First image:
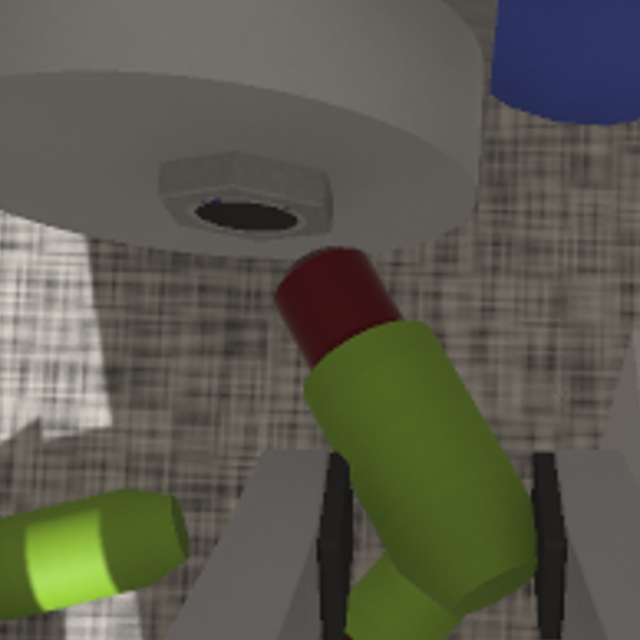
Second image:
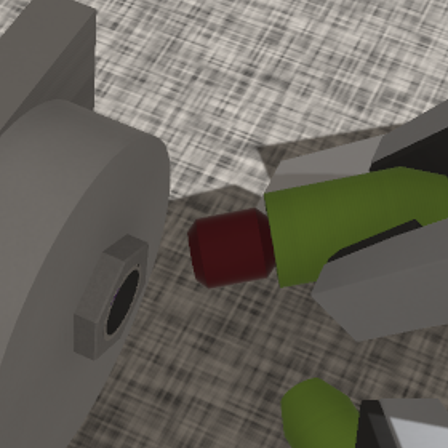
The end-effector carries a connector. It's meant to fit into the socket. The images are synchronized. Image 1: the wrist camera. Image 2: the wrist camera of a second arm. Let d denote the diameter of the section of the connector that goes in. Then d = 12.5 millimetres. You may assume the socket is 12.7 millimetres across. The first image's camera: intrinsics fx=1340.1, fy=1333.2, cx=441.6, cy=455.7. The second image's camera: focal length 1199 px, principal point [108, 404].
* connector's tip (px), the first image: [315, 270]
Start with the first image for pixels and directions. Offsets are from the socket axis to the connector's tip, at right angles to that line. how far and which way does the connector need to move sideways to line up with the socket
8.6 mm left
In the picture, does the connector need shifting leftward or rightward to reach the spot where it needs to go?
It needs shifting leftward.
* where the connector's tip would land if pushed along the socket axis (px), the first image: [320, 202]
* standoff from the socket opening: 8.2 mm
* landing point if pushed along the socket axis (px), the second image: [149, 238]
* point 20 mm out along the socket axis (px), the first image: [234, 374]
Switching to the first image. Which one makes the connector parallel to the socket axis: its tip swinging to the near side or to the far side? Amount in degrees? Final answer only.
20 degrees to the near side
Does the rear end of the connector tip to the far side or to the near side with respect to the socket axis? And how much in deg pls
20 degrees to the near side
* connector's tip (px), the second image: [191, 256]
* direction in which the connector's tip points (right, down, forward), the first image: [-0.47, -0.82, 0.33]
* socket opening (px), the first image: [247, 216]
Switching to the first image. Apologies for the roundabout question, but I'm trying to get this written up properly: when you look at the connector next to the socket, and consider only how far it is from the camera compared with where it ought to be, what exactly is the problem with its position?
It's too close to the camera
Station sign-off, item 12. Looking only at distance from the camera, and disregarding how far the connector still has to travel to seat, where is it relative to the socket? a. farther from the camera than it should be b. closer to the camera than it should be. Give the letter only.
b
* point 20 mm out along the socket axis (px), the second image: [225, 347]
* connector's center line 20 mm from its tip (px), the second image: [306, 234]
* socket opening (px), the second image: [122, 302]
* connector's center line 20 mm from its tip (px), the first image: [392, 407]
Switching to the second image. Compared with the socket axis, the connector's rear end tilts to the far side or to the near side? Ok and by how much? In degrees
8 degrees to the far side
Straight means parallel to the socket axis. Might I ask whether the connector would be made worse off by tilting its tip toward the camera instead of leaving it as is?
Yes
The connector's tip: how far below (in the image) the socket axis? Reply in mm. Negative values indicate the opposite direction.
-12.3
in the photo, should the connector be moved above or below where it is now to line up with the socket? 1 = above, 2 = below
2
